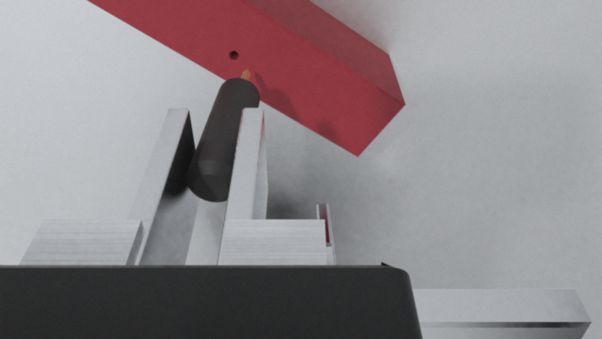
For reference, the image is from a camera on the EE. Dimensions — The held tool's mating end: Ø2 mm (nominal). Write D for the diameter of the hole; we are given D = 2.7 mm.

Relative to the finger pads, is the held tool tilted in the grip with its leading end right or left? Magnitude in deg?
3° right
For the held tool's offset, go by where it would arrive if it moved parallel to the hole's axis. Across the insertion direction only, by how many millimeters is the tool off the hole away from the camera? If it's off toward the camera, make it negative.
+0.8 mm
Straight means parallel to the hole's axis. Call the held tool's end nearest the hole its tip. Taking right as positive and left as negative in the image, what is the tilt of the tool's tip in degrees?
3°
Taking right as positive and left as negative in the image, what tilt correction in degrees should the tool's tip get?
-3°
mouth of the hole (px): [234, 55]
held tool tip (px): [247, 69]
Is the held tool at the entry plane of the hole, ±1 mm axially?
no
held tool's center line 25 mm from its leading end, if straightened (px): [239, 114]
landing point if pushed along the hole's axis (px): [249, 62]
